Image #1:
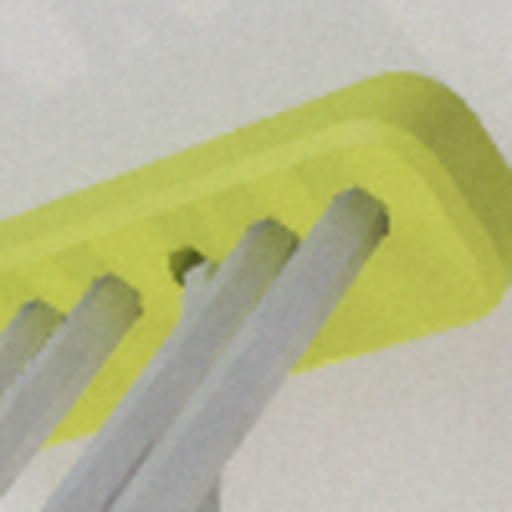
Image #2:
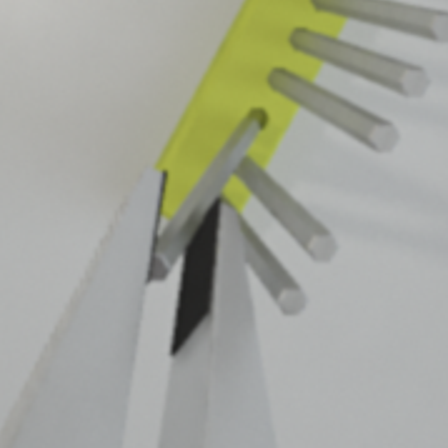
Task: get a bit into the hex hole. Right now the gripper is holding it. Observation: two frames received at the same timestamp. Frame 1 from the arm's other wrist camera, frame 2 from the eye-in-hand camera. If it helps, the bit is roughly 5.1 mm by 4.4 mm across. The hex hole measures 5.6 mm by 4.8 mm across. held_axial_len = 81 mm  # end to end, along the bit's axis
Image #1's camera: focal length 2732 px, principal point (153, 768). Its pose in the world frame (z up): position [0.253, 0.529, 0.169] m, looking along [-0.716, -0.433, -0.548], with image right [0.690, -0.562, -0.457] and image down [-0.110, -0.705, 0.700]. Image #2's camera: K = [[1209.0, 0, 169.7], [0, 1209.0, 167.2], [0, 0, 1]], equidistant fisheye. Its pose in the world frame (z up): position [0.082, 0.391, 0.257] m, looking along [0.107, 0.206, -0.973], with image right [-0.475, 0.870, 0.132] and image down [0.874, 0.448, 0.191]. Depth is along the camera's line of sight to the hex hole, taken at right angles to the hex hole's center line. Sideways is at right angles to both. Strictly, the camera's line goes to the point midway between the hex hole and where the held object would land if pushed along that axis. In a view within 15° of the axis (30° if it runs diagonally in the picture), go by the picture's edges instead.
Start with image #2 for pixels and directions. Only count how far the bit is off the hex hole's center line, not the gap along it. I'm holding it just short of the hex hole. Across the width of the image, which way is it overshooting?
To the left.

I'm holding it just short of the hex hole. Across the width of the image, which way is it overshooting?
To the left.

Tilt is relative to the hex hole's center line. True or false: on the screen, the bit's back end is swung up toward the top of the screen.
False

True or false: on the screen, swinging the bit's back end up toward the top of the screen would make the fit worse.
False

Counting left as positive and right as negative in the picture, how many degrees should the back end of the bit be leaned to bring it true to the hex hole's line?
-21°

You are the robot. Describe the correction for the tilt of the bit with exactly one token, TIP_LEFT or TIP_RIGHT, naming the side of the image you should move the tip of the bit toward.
TIP_LEFT

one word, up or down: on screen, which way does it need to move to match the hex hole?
up

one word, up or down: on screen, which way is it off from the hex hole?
down
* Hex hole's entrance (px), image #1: (193, 271)
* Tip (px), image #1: (213, 279)
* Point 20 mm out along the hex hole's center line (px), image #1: (84, 418)
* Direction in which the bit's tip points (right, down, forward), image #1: [0.09, -0.81, 0.58]
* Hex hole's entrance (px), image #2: (257, 119)
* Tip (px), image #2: (249, 128)
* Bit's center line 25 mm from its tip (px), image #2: (226, 162)
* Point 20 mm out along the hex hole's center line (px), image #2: (277, 134)
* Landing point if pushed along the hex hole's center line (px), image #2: (248, 127)
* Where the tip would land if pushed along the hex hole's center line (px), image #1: (218, 272)

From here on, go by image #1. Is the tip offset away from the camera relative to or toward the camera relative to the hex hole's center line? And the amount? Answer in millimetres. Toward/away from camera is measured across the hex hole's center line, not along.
Toward, 2 mm

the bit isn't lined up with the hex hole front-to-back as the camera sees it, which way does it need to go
back, away from the camera
